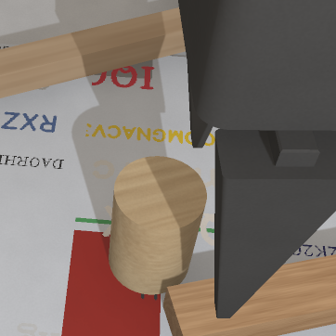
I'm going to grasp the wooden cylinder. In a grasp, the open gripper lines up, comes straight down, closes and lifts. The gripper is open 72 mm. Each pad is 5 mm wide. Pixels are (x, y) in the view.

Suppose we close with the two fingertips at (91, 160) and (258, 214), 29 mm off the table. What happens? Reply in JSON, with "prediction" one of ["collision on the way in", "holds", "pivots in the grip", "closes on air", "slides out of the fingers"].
{"prediction": "slides out of the fingers"}
